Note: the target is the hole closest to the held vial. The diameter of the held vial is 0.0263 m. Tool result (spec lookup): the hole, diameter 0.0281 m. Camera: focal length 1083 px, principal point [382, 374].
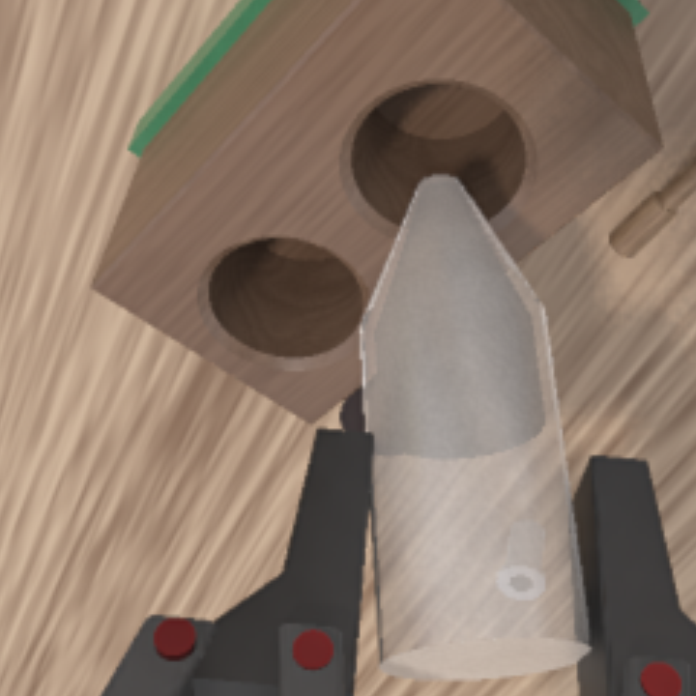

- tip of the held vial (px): [439, 187]
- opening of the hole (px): [437, 169]
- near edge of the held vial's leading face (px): [440, 174]
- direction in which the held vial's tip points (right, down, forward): [-0.06, -0.90, 0.43]
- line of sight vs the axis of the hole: 33 deg
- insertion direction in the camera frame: [0.05, -0.69, 0.72]
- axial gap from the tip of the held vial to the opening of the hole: 9.2 mm
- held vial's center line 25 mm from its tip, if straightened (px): [436, 293]
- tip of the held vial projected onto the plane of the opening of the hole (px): [440, 154]

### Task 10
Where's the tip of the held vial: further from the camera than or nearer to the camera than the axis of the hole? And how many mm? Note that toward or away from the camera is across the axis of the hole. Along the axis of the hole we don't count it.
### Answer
nearer, 2.7 mm

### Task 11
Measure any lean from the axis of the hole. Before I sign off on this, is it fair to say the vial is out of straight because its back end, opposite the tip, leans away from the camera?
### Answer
Yes

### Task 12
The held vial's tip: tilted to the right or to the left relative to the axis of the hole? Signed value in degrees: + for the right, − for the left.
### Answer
-6
